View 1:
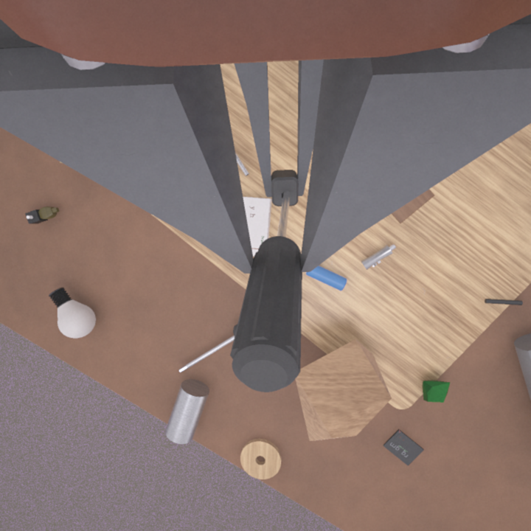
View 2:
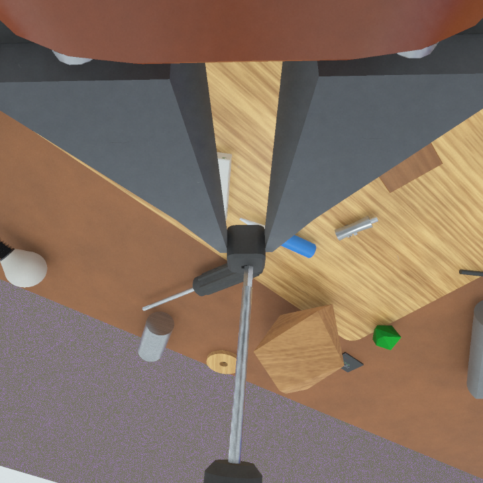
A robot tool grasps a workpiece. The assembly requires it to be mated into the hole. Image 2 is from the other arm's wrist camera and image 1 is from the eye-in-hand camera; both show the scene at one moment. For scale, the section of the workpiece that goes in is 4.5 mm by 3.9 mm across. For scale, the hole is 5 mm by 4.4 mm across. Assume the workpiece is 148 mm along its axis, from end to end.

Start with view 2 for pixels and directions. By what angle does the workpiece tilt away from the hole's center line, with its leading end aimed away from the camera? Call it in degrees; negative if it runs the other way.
1
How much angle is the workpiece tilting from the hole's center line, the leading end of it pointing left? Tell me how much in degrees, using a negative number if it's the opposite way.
-5
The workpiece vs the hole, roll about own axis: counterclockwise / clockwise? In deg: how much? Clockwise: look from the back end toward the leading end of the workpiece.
Hard to tell from this view: probably between 27 degrees clockwise and 9 degrees counterclockwise. A closer look or another angle would help.
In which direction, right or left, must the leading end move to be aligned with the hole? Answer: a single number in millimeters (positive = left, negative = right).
1.2
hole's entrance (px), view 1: (285, 195)
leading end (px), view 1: (286, 193)
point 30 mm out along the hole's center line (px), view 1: (286, 215)
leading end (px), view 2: (248, 266)
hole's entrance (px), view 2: (246, 267)
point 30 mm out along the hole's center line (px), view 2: (247, 333)
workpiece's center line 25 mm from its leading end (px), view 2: (244, 321)
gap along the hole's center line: 0.3 mm
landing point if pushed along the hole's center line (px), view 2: (248, 266)
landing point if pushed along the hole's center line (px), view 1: (286, 193)
